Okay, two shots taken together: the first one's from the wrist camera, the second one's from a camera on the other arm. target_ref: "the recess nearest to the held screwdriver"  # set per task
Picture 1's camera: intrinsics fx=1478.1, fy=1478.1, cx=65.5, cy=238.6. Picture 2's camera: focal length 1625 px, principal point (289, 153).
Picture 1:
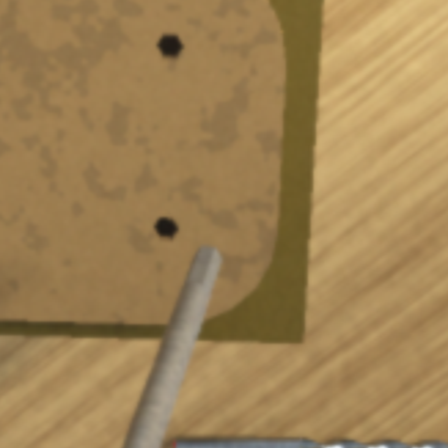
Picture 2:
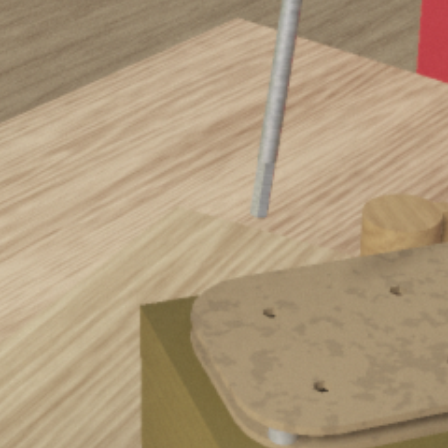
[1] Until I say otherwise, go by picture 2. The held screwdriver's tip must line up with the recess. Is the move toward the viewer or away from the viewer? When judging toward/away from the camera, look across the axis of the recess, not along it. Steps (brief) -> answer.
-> Picture 2: tip at (258, 215), recess at (272, 312)
Picture 1: tip at (208, 257), recess at (165, 228)
Let g be the gap along the axis, d the offset away from picture 2's camera, and s the offset to the right in picture 2
s ≈ -2.9 mm
In picture 2 it looks 16.2 mm out along the axis: 0.85 g + 0.53 d = 16.2
In picture 1 it looks 3.0 mm out along the axis: 0.34 g + 0.88 d - 0.32 s = 3.0
Solving: g = 23.2 mm, d = -6.6 mm
Answer: Away
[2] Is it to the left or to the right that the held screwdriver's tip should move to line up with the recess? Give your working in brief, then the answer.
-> Tip at (258, 215), recess at (272, 312)
Gap along the axis ≈ 23.2 mm
Pushed straight in, it lands at (255, 332)
Its miss has a component of 16.3 px to the left
Scale that way ≈ 5.67 px/mm
Offset = 16.3 / 5.67 = 2.9 mm
Answer: Right
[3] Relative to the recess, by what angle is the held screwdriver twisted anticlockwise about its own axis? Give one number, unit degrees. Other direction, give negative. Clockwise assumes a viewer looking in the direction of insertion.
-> 0
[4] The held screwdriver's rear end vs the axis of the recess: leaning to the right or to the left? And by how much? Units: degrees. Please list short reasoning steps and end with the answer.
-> Tip at (258, 215)
30 mm back along its center line: (285, 44)
If it were straight, that would be at (262, 49)
The difference has a component of 22.5 px to the right
At about 6.21 px/mm, that's 22.5 / 6.21 = 3.6 mm
Its rear end leans asin(3.6 / 30) = 7° that way, so its tip points to the left
Answer: Right, 7 degrees
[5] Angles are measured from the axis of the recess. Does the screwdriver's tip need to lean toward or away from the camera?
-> It needs to lean away from the camera.
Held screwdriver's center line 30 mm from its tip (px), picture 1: (162, 387)
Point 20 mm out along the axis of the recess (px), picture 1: (163, 287)
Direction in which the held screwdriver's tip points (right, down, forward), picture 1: [0.23, -0.41, 0.88]
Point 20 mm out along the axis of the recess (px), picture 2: (275, 213)
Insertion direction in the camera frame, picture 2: [-0.03, 0.90, 0.44]
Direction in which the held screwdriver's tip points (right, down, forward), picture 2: [-0.15, 0.93, 0.32]
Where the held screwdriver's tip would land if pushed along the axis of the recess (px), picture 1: (205, 192)
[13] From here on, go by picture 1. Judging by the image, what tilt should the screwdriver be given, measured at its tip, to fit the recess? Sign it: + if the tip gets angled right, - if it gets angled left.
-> -9°
